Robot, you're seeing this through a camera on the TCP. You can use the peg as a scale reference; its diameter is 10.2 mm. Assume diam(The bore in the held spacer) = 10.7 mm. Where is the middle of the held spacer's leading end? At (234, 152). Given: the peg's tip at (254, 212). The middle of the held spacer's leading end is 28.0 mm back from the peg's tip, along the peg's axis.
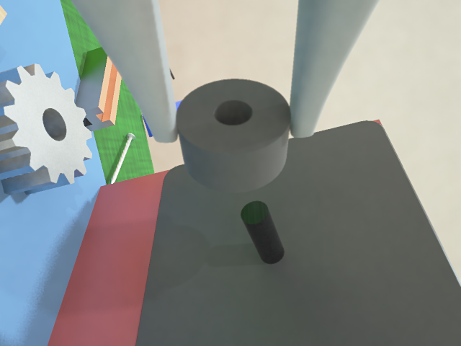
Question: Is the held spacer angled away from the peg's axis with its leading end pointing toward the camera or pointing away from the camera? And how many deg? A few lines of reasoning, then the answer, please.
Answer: Leading end at (234, 152)
10 mm back along its center line: (233, 128)
If it were straight, that would be at (224, 128)
The difference has a component of 2.8 px toward the camera
At about 2.08 px/mm, that's 2.8 / 2.08 = 1.3 mm
Its rear end leans asin(1.3 / 10) = 7° that way, so its leading end points away from the camera
Answer: Away, 7°
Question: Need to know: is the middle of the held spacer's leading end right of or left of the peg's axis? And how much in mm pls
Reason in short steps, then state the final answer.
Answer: Leading end at (234, 152), peg at (254, 212)
Gap along the axis ≈ 28.0 mm
Pushed straight on, it lands at (257, 208)
Its miss has a component of 4.9 px right
Scale that way ≈ 2.82 px/mm
Offset = 4.9 / 2.82 = 1.7 mm
Answer: Right, 1.7 mm
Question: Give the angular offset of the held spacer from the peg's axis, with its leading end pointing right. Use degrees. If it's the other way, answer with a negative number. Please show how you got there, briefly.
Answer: Leading end at (234, 152)
10 mm back along its center line: (233, 128)
If it were straight, that would be at (224, 128)
The difference has a component of 8.4 px right
At about 3.5 px/mm, that's 8.4 / 3.5 = 2.4 mm
Its rear end leans asin(2.4 / 10) = 14° that way, so its leading end points left
Answer: -14
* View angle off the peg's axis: 40°
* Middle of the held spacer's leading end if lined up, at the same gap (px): (230, 157)
